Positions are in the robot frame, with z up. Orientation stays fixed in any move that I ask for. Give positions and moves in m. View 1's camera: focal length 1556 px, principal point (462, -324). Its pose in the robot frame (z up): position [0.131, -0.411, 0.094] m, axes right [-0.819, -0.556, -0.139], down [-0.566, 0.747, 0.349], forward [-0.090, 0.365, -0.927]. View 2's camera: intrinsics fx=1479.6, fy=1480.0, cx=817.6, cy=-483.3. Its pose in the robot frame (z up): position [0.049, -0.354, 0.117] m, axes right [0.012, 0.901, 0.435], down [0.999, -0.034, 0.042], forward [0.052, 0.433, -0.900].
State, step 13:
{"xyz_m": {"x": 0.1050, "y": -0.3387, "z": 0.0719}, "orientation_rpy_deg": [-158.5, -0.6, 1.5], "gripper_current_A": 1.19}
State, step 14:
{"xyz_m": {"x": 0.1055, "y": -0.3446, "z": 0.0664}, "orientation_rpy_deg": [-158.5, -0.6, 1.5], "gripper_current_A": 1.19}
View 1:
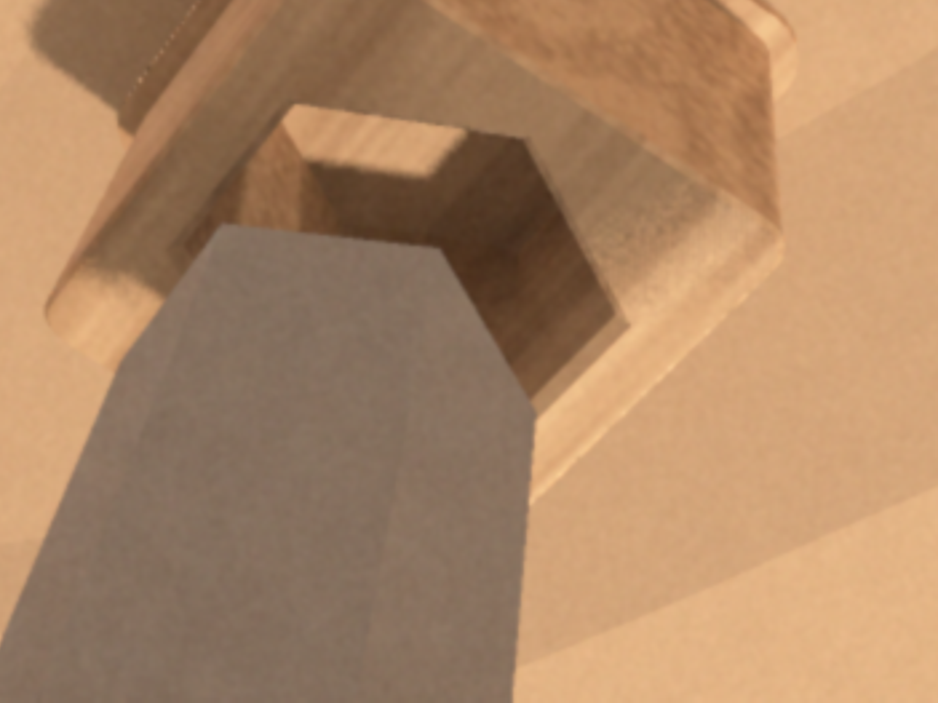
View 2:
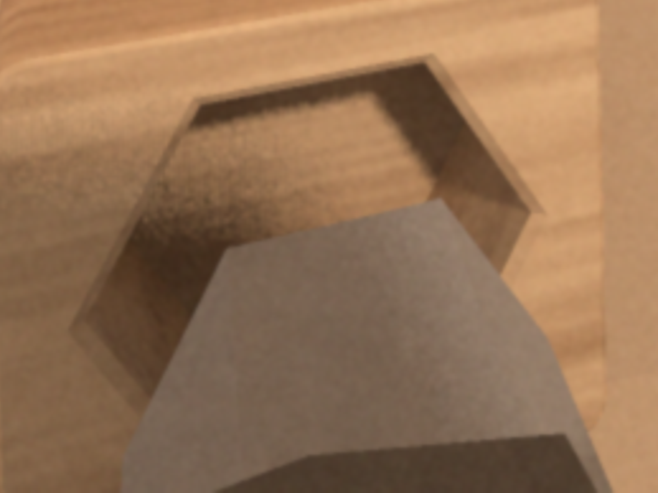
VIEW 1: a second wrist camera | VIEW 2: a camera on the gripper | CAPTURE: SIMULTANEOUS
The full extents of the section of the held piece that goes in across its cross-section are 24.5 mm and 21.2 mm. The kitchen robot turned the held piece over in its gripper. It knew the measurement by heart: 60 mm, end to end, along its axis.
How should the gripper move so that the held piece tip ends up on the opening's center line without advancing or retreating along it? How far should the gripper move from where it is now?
{"x": -0.0026, "y": 0.0000, "z": 0.0000}
